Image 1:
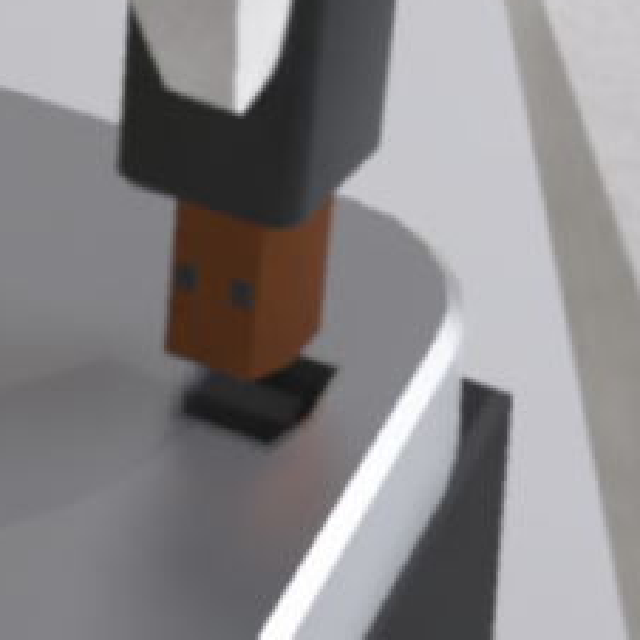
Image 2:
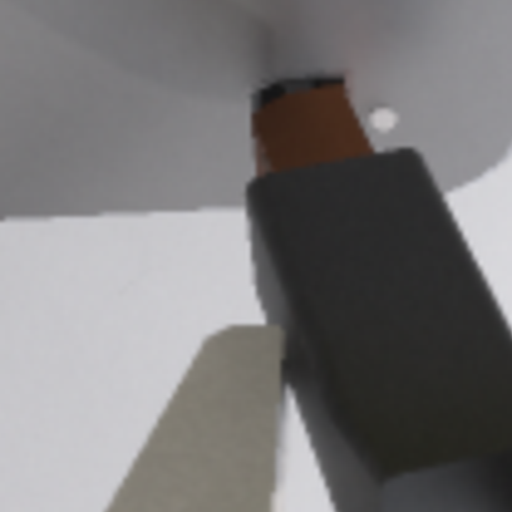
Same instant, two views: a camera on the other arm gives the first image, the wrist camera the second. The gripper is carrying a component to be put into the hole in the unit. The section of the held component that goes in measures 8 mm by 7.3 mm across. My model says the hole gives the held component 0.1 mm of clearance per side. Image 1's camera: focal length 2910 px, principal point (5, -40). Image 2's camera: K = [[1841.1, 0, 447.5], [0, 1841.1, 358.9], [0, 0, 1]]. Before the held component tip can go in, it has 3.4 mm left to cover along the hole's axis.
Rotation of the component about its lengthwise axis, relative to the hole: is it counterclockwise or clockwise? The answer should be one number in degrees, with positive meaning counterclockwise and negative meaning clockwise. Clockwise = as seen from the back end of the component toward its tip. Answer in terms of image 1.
-0.9

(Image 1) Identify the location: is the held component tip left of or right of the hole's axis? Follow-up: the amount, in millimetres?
1.1 mm left

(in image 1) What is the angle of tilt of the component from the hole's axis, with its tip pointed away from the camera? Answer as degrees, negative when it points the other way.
-13.9

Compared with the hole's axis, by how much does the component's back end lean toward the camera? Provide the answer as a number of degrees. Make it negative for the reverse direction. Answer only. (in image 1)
-13.9

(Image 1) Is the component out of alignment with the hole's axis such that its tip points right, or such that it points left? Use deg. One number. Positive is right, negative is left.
-4.6

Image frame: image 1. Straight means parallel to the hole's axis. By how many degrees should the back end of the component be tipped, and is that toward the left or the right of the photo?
4.6°, toward the left.

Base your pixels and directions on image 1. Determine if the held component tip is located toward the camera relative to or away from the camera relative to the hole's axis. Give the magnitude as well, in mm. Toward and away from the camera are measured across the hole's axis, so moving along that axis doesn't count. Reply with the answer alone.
0.5 mm away

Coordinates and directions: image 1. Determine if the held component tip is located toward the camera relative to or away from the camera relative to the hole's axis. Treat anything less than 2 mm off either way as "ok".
ok
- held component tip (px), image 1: (233, 342)
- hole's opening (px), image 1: (251, 387)
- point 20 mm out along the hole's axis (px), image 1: (251, 138)
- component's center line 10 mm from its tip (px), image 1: (246, 195)
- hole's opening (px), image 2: (300, 120)
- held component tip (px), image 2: (298, 134)
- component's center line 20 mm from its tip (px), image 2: (365, 288)
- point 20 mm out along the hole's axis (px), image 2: (297, 285)
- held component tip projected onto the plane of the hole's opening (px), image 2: (299, 108)
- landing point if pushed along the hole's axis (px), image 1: (233, 382)

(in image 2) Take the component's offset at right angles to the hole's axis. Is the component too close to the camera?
Yes.

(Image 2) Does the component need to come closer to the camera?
No.
